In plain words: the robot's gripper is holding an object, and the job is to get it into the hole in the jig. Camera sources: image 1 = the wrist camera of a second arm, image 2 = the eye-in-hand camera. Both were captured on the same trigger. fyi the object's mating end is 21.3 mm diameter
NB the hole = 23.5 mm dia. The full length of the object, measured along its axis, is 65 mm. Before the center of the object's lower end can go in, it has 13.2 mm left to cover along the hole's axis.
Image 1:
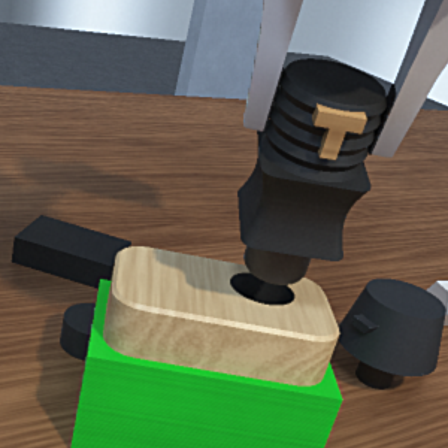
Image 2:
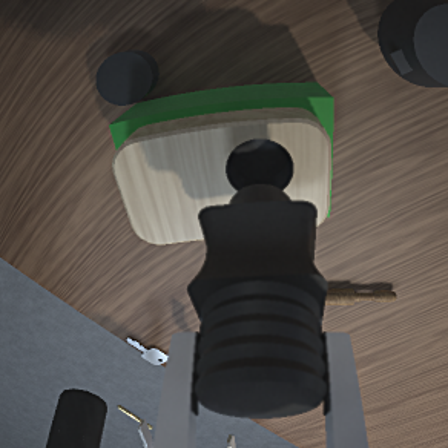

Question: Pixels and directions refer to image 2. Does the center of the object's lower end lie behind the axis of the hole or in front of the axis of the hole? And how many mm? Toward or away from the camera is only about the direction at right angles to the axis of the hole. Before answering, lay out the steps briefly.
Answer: Image 2: tip at [260, 208], hole at [259, 169]
Image 1: tip at [274, 265], hole at [262, 288]
Let g be the gap along the axis, d the offset away from image 2's camera, and s the offset to the right in image 2
s ≈ -0.1 mm
In image 2 it looks 12.9 mm out along the axis: 0.38 g + 0.92 d = 12.9
In image 1 it looks 8.4 mm out along the axis: 0.91 g - 0.42 d + 0.08 s = 8.4
Solving: g = 13.2 mm, d = 8.6 mm
Answer: 8.6 mm behind
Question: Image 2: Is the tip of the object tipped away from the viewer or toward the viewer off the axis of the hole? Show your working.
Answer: If it were straight, the object would be seen about 29° from end-on
It's seen about 41° from end-on
Its back end leans 41 - 29 = 12° away from the viewer, so its tip points toward the viewer
Answer: toward
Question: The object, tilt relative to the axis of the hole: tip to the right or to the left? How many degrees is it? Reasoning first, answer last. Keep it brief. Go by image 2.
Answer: Tip at [260, 208]
50 mm back along its center line: [260, 343]
If it were straight, that would be at [263, 317]
The difference has a component of 4.1 px to the left
At about 4.26 px/mm, that's 4.1 / 4.26 = 1.0 mm
Its back end leans asin(1.0 / 50) = 1° that way, so its tip points to the right
Answer: 1 deg right
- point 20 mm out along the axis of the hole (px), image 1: [277, 237]
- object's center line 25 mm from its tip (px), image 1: [295, 202]
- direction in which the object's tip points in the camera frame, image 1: [-0.17, 0.74, 0.65]
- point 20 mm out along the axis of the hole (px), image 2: [260, 194]
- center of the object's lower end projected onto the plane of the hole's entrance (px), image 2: [260, 190]
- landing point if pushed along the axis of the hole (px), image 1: [263, 299]
